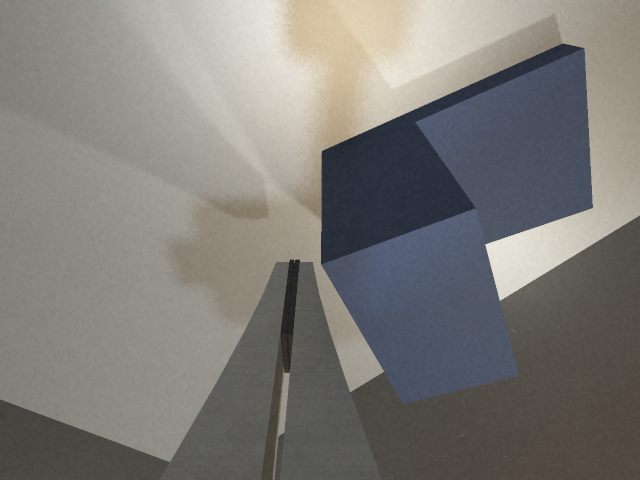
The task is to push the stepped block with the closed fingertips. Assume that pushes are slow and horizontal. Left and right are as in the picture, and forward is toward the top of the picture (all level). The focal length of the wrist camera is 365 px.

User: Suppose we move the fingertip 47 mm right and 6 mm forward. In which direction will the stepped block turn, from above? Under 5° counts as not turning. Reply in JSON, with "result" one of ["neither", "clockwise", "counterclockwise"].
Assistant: {"result": "counterclockwise"}

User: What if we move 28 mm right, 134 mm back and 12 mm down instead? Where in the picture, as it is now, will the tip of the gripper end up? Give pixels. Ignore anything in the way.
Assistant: [354, 441]

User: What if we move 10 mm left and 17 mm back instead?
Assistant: [269, 312]

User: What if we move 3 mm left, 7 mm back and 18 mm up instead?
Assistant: [282, 330]
